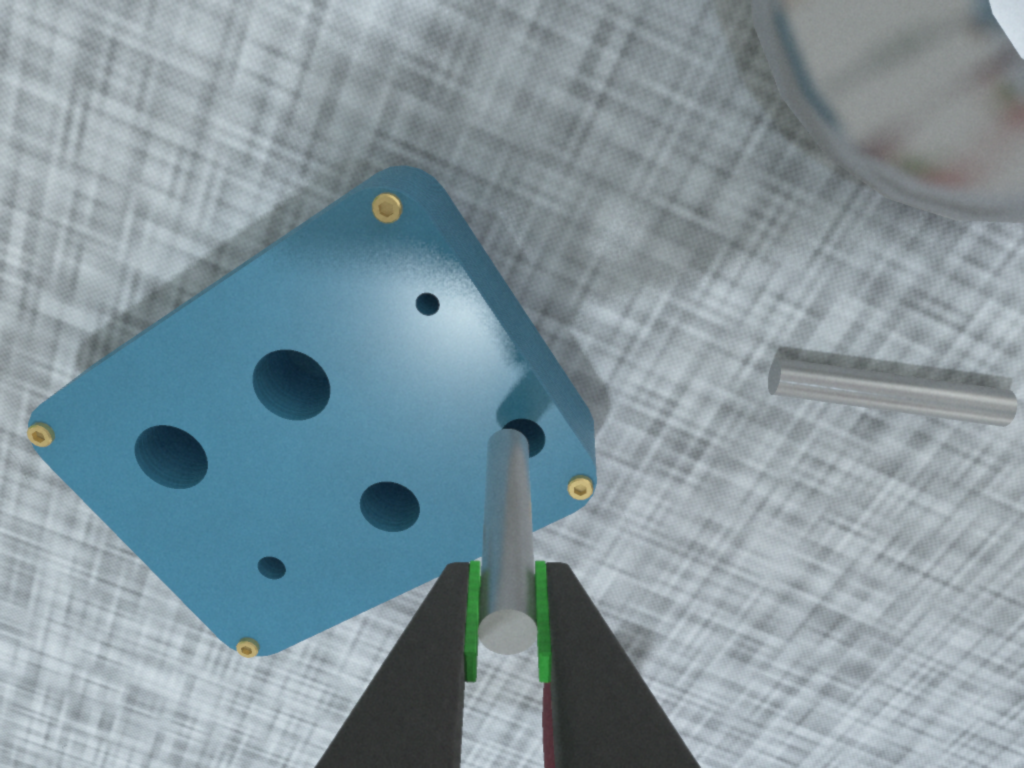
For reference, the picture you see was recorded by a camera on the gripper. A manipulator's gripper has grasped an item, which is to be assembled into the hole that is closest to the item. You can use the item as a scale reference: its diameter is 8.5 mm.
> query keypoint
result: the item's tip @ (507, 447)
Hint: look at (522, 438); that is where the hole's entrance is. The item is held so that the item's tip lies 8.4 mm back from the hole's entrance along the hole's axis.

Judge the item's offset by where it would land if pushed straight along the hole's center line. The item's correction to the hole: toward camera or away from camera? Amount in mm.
Away from camera, 3 mm.
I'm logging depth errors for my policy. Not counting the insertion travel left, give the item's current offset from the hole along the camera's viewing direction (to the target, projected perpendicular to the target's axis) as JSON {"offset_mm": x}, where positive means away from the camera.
{"offset_mm": -3}
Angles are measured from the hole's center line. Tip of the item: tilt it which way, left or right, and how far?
4° to the right
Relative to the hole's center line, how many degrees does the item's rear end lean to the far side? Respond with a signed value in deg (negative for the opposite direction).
-1
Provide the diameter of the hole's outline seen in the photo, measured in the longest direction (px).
46
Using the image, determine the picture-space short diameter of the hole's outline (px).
40
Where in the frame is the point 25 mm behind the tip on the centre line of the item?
(507, 519)
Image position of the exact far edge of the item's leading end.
(505, 464)
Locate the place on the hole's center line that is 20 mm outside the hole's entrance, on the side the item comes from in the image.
(516, 491)
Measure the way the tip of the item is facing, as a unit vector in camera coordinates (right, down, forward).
[0.00, -0.43, 0.90]
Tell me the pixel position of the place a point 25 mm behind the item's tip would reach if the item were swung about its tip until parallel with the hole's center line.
(497, 520)
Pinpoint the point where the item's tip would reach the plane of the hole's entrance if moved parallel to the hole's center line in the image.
(510, 426)
